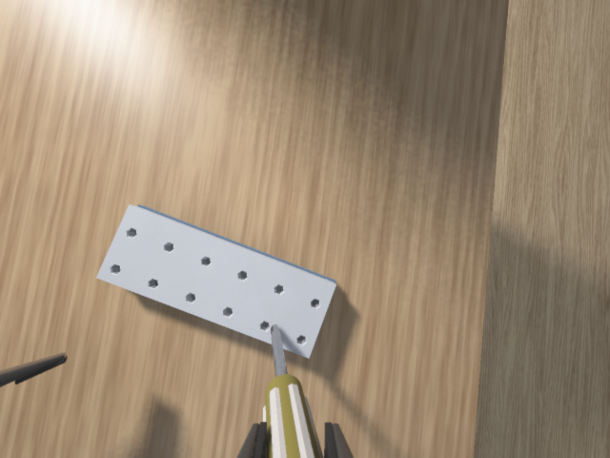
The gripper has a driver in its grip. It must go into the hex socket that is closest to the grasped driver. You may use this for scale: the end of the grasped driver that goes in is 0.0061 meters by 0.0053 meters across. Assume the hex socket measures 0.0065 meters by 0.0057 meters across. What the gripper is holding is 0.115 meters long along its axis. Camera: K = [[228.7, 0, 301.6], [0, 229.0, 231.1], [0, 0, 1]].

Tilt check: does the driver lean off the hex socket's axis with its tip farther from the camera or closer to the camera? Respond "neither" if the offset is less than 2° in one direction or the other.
neither
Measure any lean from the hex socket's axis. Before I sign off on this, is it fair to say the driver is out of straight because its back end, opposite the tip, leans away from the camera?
Yes
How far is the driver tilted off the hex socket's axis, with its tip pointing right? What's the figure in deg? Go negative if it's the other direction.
-8
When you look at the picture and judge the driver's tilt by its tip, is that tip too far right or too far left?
The tip is too far left.
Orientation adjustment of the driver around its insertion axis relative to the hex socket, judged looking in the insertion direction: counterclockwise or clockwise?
clockwise
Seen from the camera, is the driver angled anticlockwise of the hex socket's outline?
Yes
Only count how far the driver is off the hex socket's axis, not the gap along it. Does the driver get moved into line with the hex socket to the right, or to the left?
left
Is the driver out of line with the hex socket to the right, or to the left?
right
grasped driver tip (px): x=274, y=328
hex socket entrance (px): x=265, y=326
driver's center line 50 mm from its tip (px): x=281, y=373
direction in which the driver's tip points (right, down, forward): [-0.18, -0.01, 0.98]
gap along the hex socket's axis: 2 mm
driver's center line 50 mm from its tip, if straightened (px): x=266, y=367
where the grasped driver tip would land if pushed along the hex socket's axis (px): x=275, y=327
